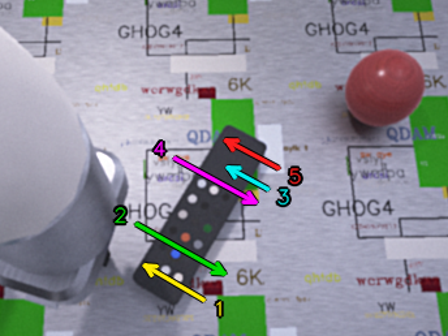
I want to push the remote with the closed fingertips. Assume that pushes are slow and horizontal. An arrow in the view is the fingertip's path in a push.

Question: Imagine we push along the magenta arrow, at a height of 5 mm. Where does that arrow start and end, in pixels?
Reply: From (175, 158) to (255, 202)

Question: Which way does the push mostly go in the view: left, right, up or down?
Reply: right

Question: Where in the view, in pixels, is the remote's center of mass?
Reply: (201, 212)

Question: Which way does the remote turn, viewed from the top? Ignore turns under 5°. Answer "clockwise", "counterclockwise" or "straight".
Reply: clockwise
